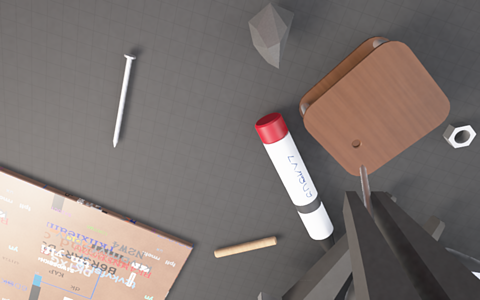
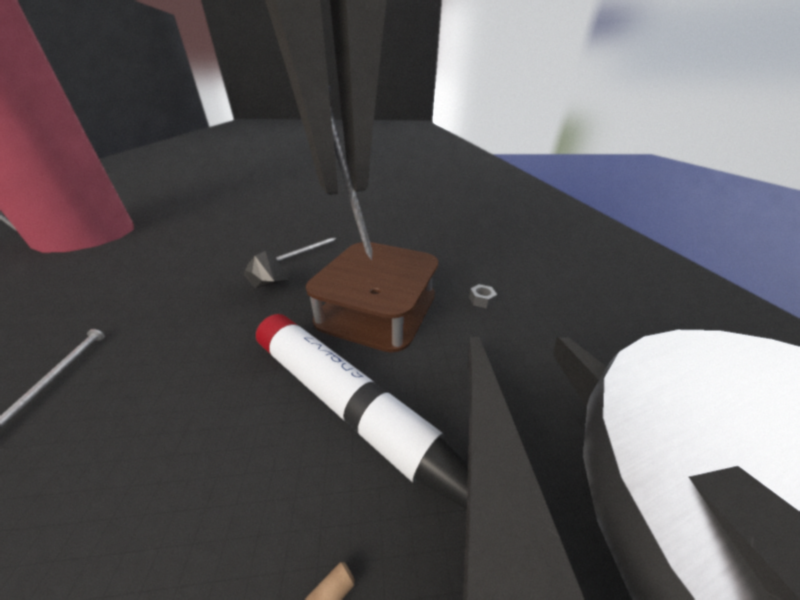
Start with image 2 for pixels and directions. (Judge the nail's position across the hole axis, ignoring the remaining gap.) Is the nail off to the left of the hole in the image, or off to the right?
It's off to the left.
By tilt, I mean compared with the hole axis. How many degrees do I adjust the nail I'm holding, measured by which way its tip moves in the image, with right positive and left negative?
-12.0°
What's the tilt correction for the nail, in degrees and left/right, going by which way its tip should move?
12.0° left
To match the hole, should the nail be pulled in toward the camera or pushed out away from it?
Pushed out
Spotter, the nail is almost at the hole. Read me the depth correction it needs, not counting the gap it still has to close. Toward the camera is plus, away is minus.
-3 mm
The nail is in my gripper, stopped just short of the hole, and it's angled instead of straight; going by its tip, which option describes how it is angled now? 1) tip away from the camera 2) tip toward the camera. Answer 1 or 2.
1
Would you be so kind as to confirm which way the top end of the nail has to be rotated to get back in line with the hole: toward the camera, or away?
Away
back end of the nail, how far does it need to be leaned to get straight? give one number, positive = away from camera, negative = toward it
+4.3°
